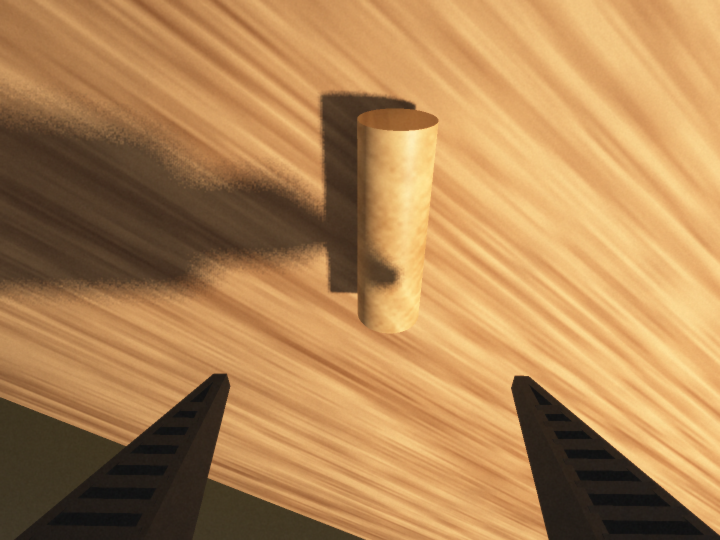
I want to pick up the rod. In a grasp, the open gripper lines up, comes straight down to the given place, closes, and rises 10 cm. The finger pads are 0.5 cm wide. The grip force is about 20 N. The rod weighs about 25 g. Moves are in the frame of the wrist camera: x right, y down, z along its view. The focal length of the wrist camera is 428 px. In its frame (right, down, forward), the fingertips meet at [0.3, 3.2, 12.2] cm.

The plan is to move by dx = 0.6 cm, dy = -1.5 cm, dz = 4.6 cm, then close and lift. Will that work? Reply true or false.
false

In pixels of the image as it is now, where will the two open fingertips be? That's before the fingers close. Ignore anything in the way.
[280, 312] and [486, 313]

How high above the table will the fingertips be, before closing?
2.4 cm
